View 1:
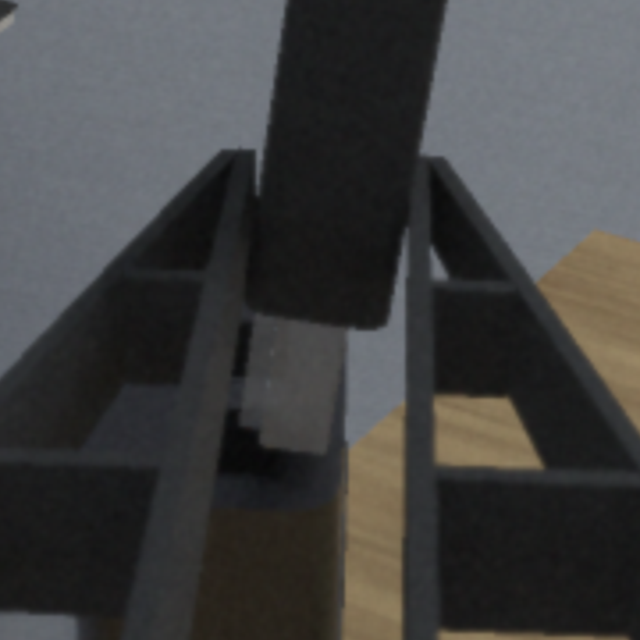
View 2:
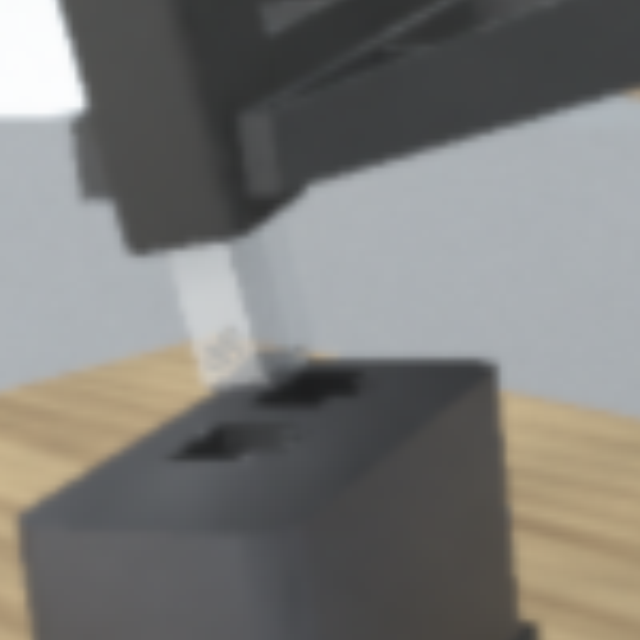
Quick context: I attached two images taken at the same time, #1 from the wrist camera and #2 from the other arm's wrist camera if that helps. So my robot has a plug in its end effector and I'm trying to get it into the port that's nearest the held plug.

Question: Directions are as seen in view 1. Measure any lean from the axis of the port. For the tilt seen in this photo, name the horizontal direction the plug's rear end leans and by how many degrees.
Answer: Right, 7.6°
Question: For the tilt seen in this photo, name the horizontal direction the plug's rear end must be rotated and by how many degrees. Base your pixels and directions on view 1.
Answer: Left, 7.6°
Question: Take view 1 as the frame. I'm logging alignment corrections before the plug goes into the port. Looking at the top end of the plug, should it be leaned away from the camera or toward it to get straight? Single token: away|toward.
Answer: toward
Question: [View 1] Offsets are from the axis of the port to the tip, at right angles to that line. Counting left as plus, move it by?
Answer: 5.2 mm
